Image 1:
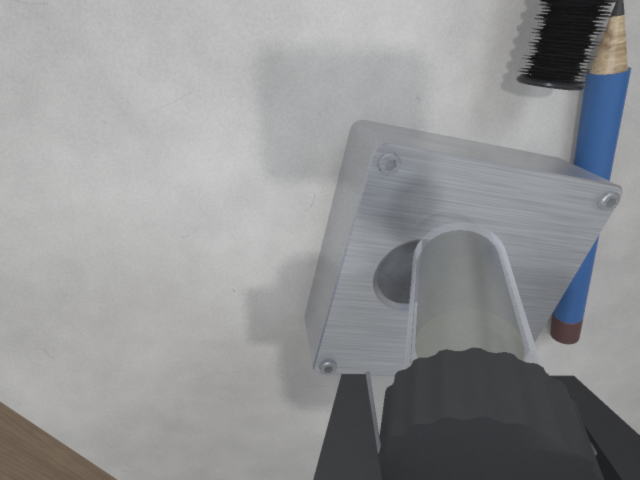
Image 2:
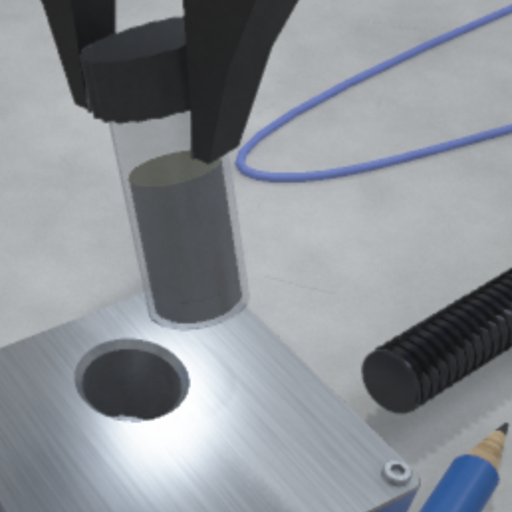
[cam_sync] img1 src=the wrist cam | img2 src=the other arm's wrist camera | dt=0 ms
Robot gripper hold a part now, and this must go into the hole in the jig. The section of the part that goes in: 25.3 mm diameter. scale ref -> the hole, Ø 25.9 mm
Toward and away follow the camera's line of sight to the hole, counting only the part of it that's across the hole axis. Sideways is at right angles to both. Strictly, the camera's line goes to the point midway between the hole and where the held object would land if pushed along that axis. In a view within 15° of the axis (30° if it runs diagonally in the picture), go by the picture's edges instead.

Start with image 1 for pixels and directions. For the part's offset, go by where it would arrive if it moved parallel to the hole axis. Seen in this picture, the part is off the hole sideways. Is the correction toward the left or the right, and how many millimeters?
Toward the left, 13.7 mm

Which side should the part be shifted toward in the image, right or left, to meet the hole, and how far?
Left, 13.7 mm

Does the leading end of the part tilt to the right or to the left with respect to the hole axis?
Right

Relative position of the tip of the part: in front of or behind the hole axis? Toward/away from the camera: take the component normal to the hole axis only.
In front

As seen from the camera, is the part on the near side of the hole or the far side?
near
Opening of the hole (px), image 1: (415, 277)
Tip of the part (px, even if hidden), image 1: (458, 260)
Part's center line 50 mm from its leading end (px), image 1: (473, 402)
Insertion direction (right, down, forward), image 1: [-0.14, -0.48, 0.86]
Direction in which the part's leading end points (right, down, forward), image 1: [0.24, -0.48, 0.85]
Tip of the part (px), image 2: (199, 307)
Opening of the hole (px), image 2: (132, 378)
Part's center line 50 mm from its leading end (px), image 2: (164, 110)
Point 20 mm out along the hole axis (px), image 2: (138, 322)
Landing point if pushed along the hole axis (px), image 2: (190, 357)
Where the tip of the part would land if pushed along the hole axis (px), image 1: (434, 232)
